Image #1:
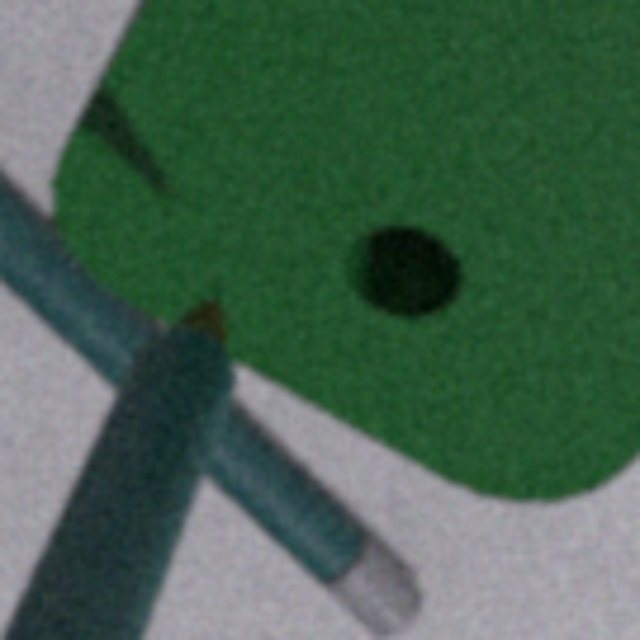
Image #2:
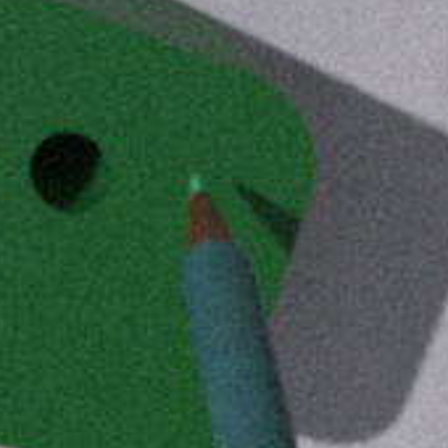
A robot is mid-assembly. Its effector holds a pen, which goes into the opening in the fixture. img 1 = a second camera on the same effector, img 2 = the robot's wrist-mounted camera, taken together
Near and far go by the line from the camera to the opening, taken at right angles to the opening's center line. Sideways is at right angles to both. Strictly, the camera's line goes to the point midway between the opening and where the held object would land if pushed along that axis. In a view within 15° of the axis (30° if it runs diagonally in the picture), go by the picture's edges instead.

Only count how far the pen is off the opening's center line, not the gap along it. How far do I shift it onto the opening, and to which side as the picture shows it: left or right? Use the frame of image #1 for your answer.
14.2 mm to the right
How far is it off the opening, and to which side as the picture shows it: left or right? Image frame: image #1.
14.2 mm to the left
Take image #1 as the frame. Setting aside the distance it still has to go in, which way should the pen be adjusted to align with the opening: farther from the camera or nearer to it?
Nearer
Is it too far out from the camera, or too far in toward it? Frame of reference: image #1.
Too far out from the camera, 3.0 mm.
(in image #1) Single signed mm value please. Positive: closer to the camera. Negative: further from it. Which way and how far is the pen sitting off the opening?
-3.0
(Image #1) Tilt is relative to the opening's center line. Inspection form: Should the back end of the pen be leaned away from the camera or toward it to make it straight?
The back end should be leaned 19° away from the camera.
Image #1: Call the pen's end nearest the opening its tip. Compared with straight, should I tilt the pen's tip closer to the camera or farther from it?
Closer to the camera.
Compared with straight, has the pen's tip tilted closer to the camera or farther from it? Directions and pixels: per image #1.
Farther from the camera.
